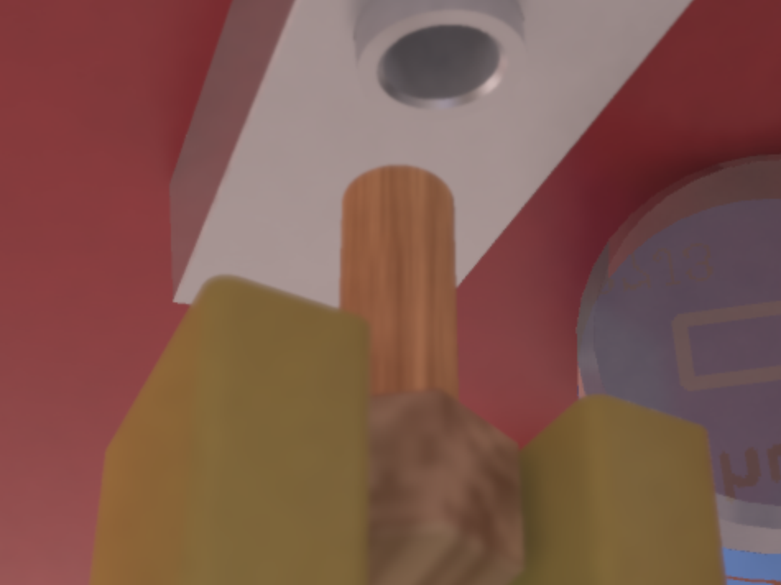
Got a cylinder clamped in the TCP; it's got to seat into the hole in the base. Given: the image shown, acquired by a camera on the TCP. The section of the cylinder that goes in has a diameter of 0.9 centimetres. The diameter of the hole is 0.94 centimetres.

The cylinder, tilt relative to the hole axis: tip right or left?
Right

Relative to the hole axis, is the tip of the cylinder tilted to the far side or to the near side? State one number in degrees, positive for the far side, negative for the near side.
11

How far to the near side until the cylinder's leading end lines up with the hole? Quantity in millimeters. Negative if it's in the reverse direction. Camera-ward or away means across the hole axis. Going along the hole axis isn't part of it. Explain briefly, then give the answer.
Tip at [398, 205], hole at [442, 68]
Gap along the axis ≈ 10.5 mm
Pushed straight in, it lands at [388, 93]
Its miss has a component of 19.0 px to the far side
Scale that way ≈ 7.8 px/mm
Offset = 19.0 / 7.8 = 2.4 mm
Answer: 2.4

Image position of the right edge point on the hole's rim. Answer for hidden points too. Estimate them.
[500, 62]

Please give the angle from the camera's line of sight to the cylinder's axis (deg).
47 degrees

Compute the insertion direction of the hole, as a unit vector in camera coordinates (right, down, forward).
[-0.08, -0.96, 0.27]

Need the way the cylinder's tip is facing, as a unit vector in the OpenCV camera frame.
[0.00, -0.89, 0.45]

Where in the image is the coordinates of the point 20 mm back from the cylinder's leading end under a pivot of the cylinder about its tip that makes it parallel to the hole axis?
[417, 439]
